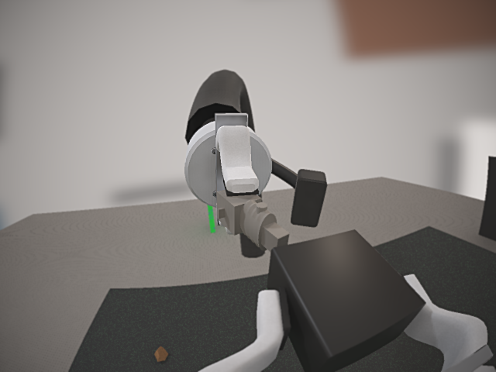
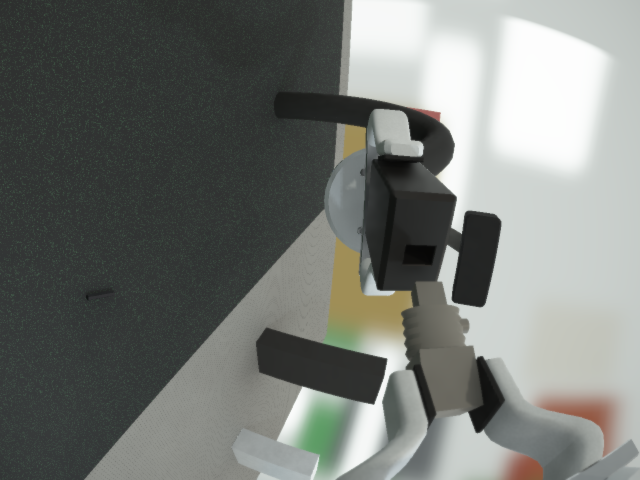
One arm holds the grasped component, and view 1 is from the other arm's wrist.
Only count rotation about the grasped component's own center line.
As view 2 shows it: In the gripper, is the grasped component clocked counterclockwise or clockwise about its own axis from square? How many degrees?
counterclockwise, 1°
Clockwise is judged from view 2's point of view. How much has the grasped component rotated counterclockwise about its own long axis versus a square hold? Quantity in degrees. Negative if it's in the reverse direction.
1
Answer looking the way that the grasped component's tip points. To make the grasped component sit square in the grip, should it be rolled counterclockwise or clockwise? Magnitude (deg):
clockwise, 1°
